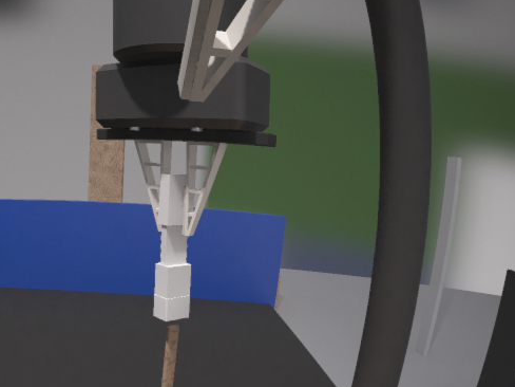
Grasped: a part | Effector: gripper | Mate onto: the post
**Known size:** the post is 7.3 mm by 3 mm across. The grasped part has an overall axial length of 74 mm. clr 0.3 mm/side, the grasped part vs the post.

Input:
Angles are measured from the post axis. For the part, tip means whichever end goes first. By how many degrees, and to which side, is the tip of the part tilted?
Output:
2° to the right
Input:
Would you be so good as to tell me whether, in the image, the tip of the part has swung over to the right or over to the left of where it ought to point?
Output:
It has swung 2° over to the right.
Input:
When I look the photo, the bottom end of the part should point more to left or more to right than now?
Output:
left
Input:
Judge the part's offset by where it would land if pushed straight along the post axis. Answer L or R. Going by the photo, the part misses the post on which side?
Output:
L
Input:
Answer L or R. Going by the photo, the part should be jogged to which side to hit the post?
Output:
R
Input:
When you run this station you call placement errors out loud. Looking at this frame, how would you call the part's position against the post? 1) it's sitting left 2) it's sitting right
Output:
1
